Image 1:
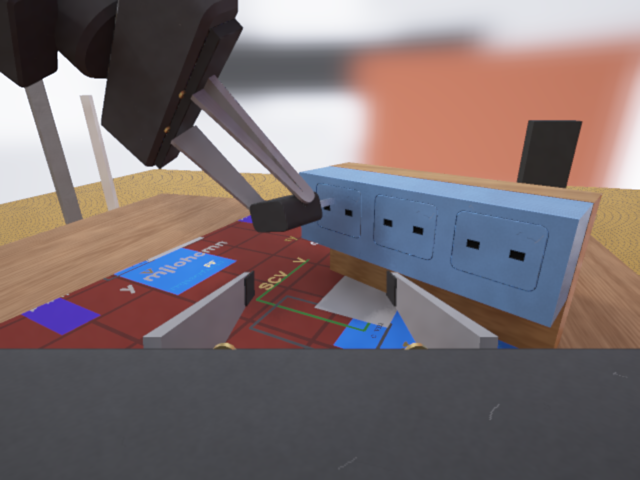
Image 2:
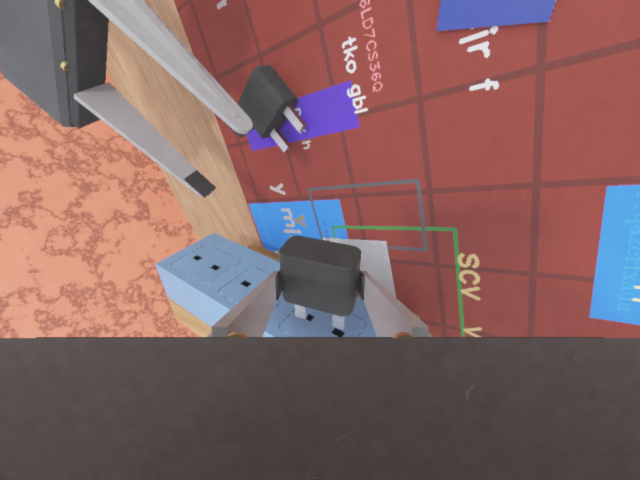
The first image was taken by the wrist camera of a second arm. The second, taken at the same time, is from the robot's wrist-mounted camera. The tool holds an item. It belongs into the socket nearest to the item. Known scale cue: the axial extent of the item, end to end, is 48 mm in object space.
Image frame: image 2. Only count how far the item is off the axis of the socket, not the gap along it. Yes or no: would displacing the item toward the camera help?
No
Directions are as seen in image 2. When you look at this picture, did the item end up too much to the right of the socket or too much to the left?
left
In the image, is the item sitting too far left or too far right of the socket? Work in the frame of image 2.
Left
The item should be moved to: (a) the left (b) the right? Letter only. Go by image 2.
b
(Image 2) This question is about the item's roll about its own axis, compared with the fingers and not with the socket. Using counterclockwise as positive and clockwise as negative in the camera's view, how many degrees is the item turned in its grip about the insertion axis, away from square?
-19°
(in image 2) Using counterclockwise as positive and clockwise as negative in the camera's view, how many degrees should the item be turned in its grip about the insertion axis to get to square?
+19°
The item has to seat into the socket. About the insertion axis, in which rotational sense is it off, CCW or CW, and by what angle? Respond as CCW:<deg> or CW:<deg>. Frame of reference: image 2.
CCW:15
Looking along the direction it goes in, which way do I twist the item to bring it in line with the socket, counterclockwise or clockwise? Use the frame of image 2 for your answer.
Twist it 15° clockwise.
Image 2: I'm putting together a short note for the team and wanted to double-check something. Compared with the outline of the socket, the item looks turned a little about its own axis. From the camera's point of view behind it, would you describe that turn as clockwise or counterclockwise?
Counterclockwise
